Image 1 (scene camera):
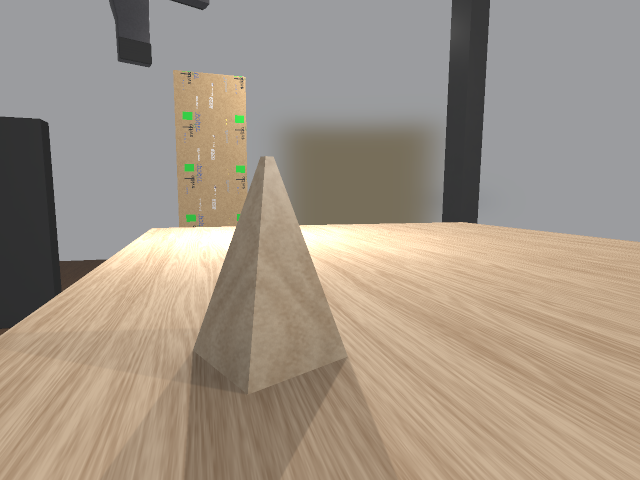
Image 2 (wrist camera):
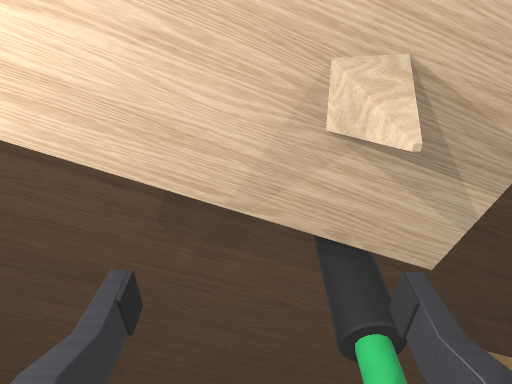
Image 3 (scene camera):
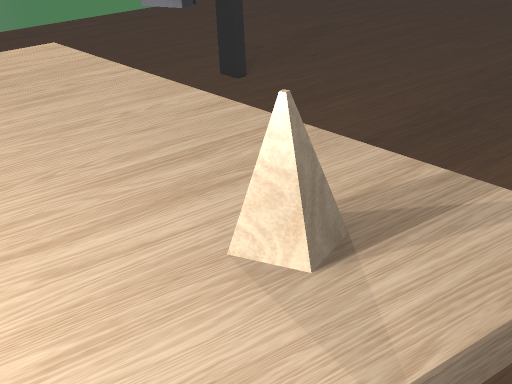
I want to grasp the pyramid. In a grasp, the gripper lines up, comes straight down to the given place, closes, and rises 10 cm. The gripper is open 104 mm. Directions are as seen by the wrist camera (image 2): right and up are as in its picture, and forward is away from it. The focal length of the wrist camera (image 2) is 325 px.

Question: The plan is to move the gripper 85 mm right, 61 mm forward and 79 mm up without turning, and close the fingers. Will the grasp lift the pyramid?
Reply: Yes
